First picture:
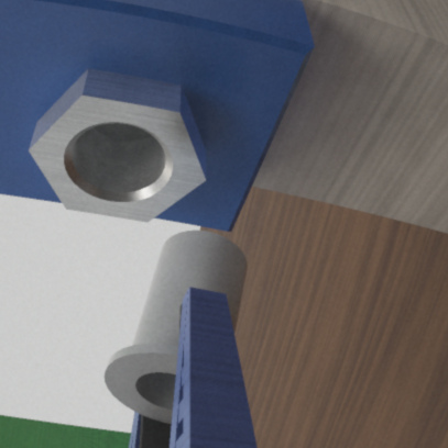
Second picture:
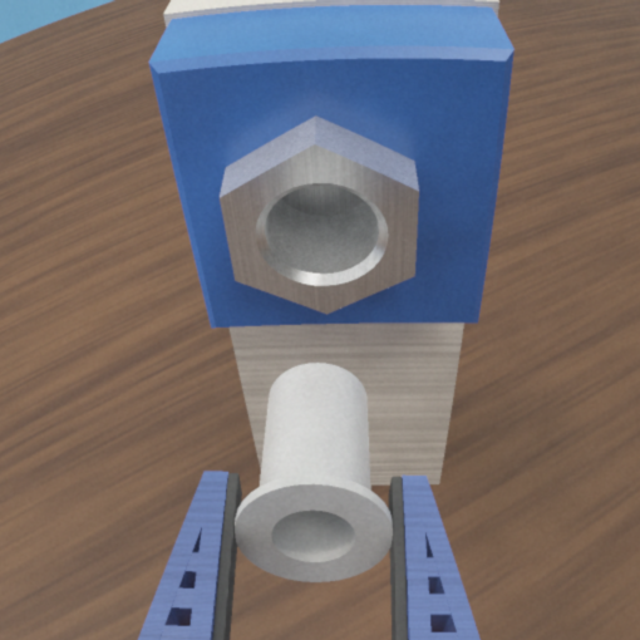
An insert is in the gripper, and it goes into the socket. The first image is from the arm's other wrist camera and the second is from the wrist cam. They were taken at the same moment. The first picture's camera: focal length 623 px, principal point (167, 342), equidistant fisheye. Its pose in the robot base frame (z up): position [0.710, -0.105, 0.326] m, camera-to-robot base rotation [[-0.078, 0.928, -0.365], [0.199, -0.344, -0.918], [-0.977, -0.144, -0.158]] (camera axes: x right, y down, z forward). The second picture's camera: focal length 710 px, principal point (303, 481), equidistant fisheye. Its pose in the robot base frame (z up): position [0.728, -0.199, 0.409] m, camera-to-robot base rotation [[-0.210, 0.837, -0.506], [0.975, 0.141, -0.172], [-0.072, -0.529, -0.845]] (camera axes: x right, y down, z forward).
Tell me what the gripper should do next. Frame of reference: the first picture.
Tilt the insert's back end 10 deg right and 2 deg away from the camera, pivoting on its leading end. Shift the insert 21.0 mm left and 4.7 mm towards the camera. Then guide it straight in.
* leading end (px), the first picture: (203, 261)
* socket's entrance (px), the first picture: (117, 164)
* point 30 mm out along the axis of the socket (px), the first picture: (104, 261)
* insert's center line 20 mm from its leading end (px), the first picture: (185, 334)
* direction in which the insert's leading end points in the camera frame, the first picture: [0.21, -0.81, 0.55]
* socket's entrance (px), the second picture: (321, 237)
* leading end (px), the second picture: (317, 401)
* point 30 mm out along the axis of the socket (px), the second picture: (318, 348)
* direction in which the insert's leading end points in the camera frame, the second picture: [0.04, -0.74, 0.67]
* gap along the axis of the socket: 24.4 mm
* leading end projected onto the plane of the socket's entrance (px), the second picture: (320, 314)
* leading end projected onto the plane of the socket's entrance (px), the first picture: (204, 184)
